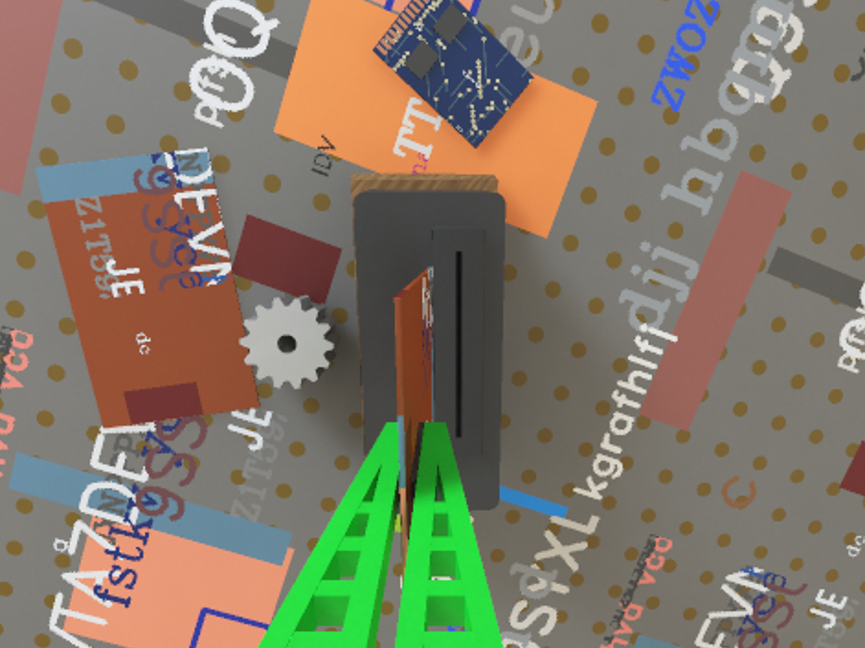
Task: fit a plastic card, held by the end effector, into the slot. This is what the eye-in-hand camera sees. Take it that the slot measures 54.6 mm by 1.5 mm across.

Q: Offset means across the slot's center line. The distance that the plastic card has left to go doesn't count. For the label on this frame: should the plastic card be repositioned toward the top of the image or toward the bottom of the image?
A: Top
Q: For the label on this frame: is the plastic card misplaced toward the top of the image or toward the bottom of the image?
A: Bottom
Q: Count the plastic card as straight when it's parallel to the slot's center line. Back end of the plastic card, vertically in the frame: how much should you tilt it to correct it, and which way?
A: 4°, down
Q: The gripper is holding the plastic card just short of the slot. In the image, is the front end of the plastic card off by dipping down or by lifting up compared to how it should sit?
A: down
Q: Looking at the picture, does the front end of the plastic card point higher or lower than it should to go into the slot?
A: lower
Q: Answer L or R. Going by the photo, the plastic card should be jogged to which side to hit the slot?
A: R
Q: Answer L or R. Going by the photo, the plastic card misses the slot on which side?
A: L
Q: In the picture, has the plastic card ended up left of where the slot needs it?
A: Yes
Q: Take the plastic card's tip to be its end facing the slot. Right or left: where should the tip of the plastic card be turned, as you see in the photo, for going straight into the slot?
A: left
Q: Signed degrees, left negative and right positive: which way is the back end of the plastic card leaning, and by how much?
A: -5°
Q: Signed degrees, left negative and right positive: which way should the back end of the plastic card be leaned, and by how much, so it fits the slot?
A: +5°
